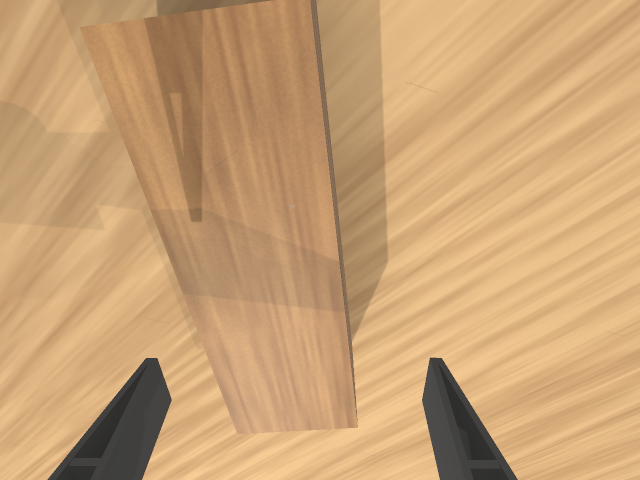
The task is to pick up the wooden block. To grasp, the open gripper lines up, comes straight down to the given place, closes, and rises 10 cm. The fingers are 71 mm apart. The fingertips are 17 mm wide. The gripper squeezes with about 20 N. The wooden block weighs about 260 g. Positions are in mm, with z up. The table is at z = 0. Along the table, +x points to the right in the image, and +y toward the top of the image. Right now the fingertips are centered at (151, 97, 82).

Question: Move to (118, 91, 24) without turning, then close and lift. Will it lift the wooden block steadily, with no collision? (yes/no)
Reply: no
